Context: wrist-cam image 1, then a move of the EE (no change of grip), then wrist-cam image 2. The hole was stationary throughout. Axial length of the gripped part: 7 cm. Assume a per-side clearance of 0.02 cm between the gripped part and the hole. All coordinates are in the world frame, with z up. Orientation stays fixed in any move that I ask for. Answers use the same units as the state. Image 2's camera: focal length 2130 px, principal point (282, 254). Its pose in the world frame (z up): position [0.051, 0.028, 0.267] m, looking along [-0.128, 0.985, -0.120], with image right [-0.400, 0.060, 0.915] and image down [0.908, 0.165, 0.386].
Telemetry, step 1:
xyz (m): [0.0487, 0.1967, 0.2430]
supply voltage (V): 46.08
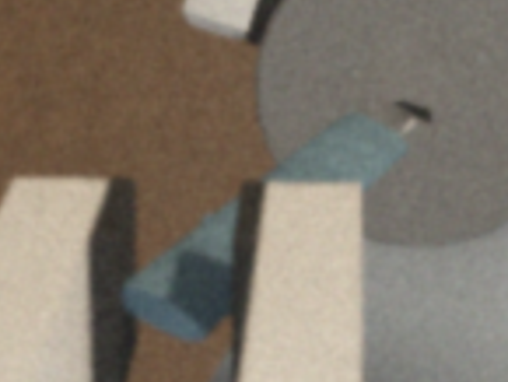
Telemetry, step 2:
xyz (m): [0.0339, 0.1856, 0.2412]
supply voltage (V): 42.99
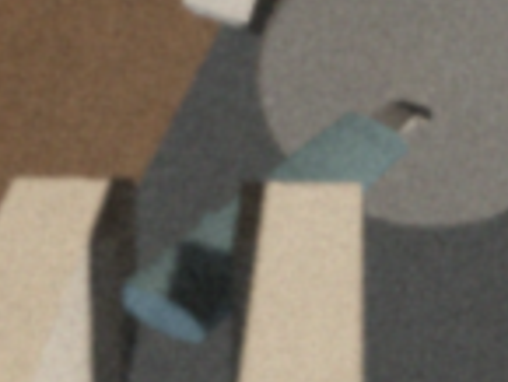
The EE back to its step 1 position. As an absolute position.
[0.0487, 0.1967, 0.2430]
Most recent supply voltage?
42.99 V
